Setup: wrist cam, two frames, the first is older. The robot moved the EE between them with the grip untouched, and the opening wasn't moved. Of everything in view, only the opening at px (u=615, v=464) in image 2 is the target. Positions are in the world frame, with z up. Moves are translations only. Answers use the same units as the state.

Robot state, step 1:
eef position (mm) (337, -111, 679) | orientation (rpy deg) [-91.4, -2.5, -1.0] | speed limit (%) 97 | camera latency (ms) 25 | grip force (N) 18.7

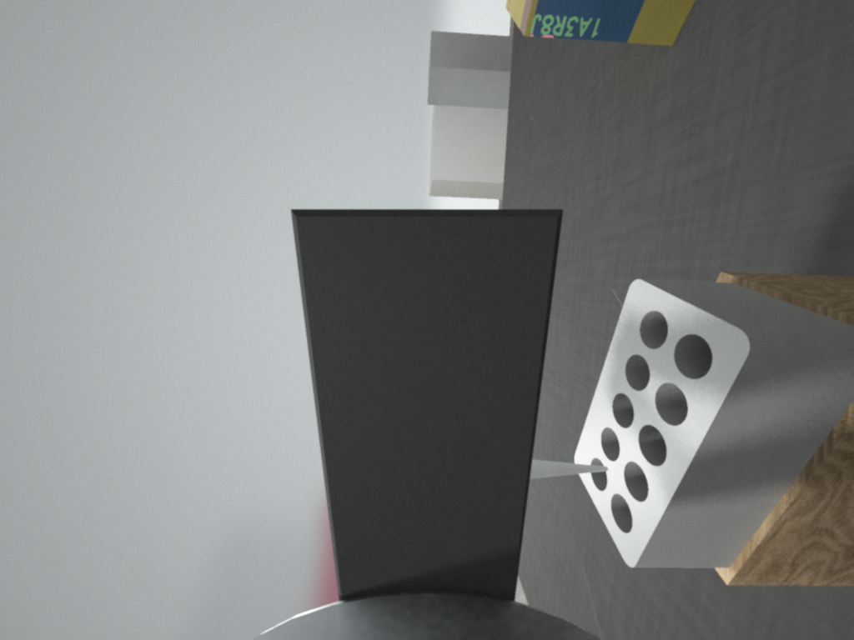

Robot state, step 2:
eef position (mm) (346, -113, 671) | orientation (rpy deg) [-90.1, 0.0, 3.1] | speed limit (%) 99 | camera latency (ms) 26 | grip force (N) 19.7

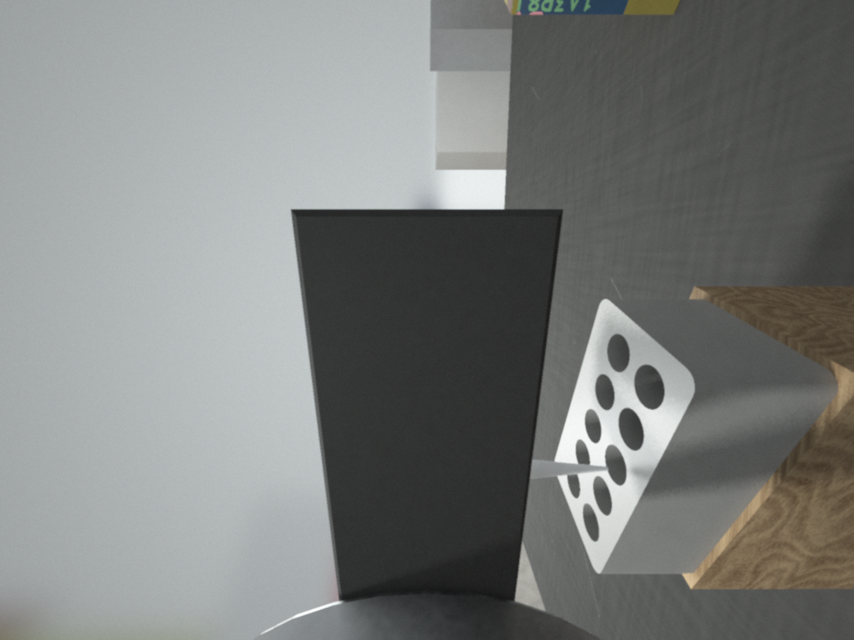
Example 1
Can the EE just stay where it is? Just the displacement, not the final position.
(0, 0, 0)
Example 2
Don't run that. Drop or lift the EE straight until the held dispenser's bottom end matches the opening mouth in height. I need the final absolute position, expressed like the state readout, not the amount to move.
(346, -113, 668)
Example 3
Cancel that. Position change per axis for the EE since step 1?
(9, -2, -8)
